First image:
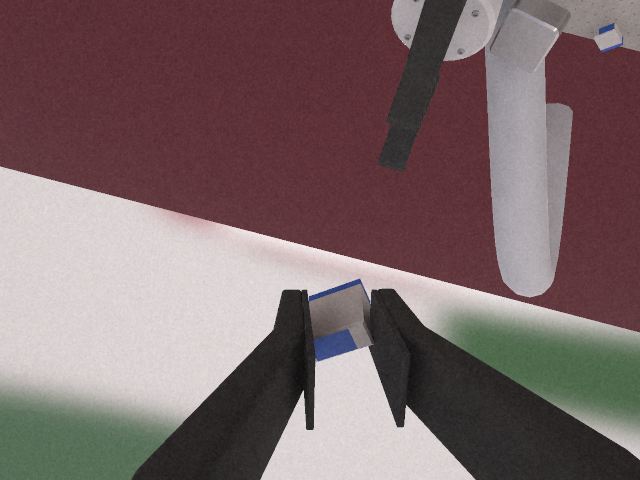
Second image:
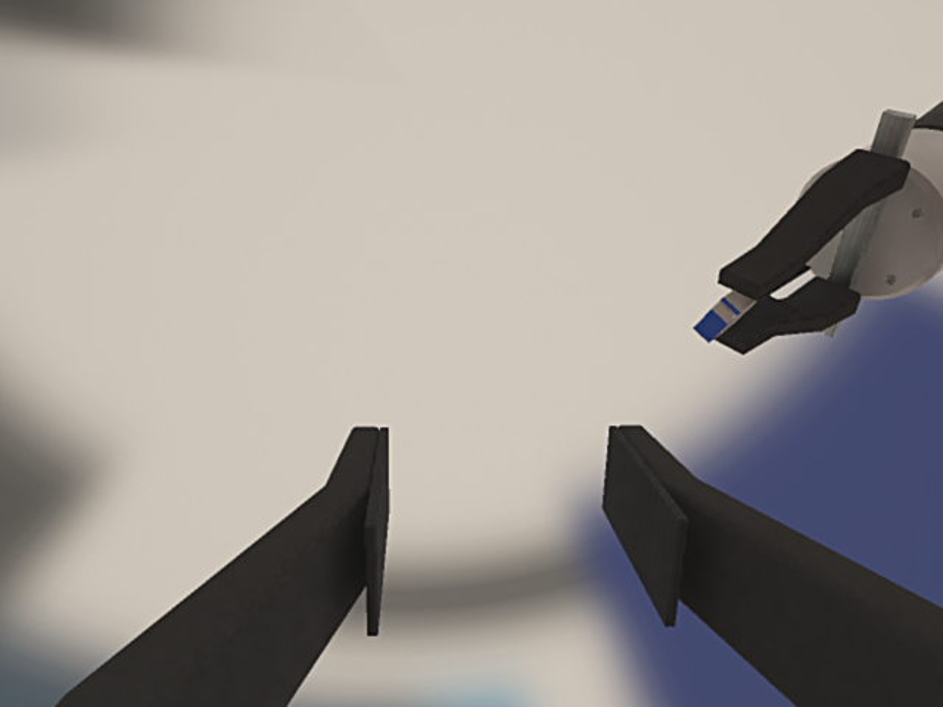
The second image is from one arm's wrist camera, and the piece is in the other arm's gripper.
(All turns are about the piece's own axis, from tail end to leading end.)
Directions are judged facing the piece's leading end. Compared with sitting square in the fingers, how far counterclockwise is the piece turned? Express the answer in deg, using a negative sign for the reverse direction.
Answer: -25

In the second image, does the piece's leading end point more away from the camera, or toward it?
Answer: Toward

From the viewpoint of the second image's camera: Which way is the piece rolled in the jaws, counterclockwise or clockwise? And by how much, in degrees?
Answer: 25° clockwise
